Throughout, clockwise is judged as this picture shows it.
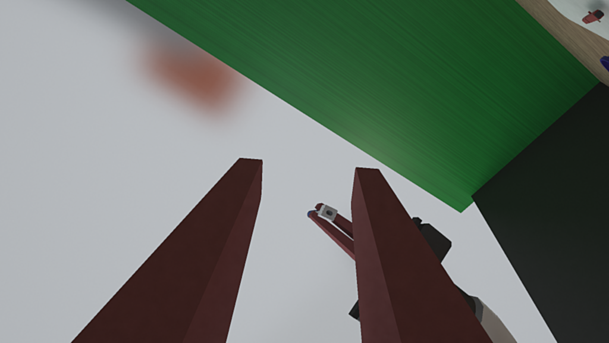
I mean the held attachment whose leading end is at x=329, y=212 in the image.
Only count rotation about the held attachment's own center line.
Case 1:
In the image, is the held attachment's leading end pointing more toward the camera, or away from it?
Toward

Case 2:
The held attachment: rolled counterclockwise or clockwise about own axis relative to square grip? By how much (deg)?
Counterclockwise, 12 degrees
